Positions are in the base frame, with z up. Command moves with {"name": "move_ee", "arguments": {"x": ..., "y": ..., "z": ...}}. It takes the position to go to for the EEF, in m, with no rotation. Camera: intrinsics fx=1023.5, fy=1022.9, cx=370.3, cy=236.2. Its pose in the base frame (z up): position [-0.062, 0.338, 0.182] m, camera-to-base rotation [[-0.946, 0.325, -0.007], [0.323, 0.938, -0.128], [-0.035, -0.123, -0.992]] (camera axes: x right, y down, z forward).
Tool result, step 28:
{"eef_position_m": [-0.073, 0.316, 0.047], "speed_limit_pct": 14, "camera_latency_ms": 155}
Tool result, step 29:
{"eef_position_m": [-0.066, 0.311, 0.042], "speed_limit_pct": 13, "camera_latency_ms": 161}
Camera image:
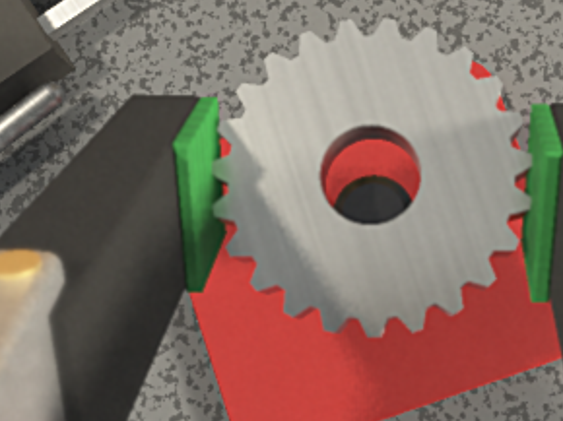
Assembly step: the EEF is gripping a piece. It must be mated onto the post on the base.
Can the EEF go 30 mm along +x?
{"name": "move_ee", "arguments": {"x": -0.036, "y": 0.311, "z": 0.042}}
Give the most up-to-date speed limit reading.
13%
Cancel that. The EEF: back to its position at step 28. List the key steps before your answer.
Now at [-0.066, 0.311, 0.042]
Move by [-0.007, 0.005, 0.005]
x: -0.066 - 0.007 = -0.073
y: 0.311 + 0.005 = 0.316
z: 0.042 + 0.005 = 0.047
Answer: {"name": "move_ee", "arguments": {"x": -0.073, "y": 0.316, "z": 0.047}}
